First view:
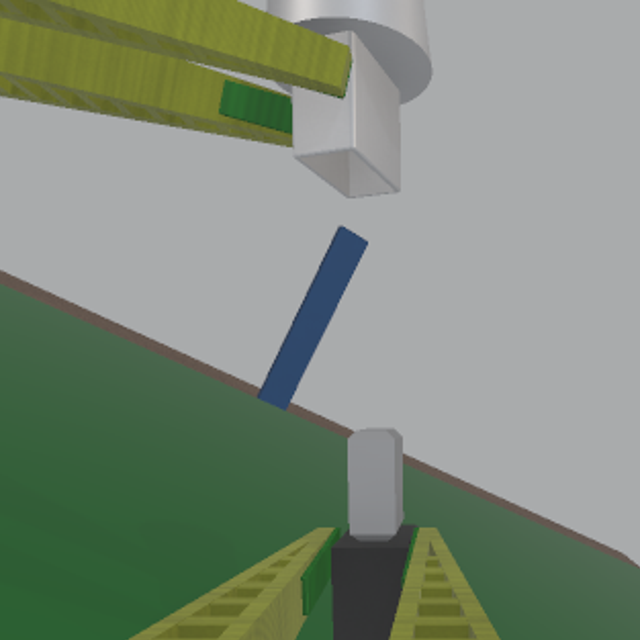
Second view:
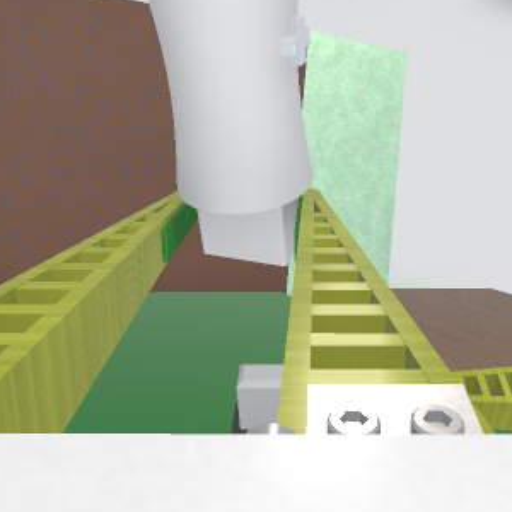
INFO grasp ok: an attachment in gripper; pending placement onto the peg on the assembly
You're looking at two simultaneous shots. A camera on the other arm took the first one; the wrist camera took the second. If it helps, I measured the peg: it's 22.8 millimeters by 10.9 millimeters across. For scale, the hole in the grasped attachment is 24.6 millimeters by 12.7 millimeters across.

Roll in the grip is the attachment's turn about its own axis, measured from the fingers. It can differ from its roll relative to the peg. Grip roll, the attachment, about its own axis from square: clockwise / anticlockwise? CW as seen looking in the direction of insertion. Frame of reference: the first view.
Clockwise
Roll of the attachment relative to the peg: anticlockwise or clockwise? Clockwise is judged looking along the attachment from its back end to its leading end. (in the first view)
Clockwise
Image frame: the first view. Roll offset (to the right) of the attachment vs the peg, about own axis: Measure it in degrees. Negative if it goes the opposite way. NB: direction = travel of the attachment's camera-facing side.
-18
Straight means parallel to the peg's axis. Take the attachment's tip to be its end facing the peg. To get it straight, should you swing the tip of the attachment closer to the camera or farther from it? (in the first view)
farther
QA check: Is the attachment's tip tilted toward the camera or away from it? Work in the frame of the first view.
The tip is tilted 3° toward the camera.
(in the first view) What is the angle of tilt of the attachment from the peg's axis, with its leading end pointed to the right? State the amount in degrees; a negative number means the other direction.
0
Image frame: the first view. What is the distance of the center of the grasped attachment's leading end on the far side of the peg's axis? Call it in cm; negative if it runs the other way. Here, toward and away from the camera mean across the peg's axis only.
+0.28
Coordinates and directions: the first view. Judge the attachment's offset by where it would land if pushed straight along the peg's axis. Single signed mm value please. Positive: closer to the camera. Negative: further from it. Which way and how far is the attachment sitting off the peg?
-2.8
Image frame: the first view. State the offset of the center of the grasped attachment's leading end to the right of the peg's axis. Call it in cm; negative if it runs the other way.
-0.50
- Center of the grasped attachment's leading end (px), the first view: [350, 175]
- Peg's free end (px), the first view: [376, 429]
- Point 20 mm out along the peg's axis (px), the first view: [374, 346]
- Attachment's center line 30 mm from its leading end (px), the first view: [348, 40]
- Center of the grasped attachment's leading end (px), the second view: [254, 246]
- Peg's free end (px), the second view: [269, 372]
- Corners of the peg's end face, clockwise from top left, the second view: [244, 364], [295, 364], [294, 379], [242, 379]
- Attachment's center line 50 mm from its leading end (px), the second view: [236, 92]
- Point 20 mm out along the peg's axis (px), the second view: [267, 330]
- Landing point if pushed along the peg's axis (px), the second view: [262, 383]
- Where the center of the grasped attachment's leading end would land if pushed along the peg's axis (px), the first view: [356, 429]
